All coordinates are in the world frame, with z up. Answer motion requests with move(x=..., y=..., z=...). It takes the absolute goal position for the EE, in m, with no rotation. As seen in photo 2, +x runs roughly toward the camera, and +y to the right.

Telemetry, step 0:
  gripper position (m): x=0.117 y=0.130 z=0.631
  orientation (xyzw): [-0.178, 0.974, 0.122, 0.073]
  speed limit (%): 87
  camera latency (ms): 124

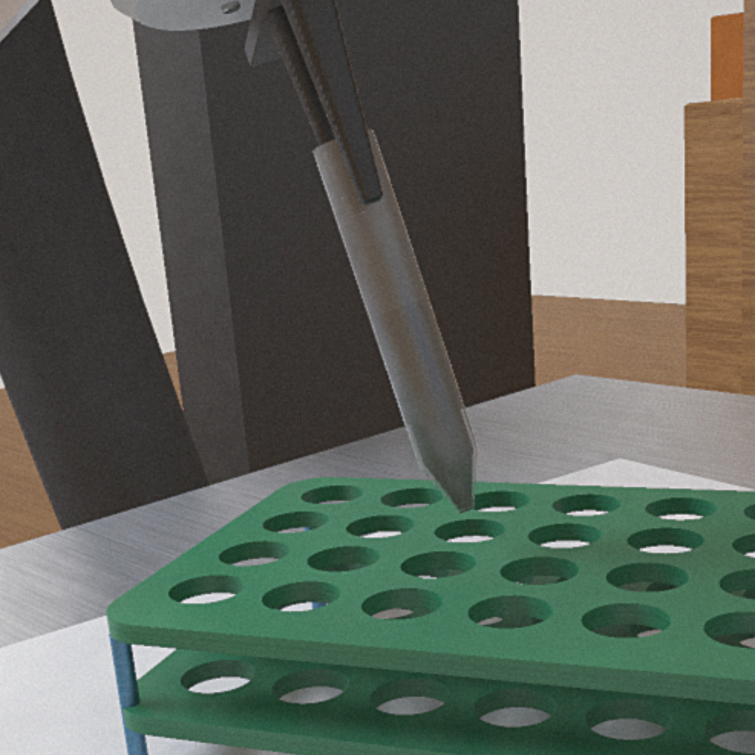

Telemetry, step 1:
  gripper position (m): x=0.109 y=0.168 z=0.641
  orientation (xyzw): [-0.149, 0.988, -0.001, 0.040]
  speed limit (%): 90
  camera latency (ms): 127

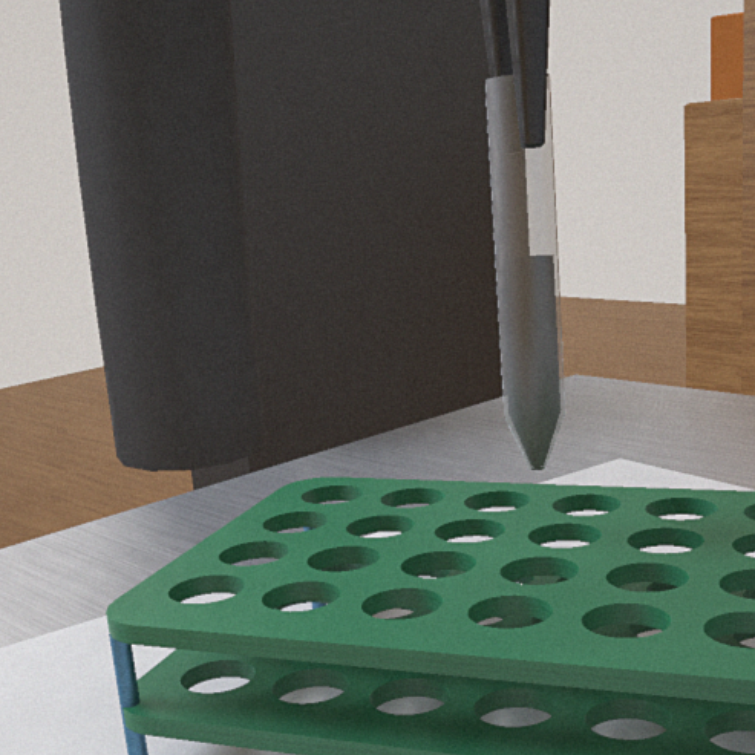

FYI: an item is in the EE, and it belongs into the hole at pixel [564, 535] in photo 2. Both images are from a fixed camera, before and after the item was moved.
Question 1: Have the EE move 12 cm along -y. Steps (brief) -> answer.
Now at x=0.109 y=0.168 z=0.641
Move by x=0.000 y=-0.120 z=0.000
x: 0.109 + 0.000 = 0.109
y: 0.168 - 0.120 = 0.048
z: 0.641 + 0.000 = 0.641
=> move(x=0.109, y=0.048, z=0.641)
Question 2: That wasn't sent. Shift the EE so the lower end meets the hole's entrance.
move(x=0.107, y=0.174, z=0.622)
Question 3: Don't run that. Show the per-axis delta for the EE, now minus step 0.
x=-0.008 y=0.038 z=0.010
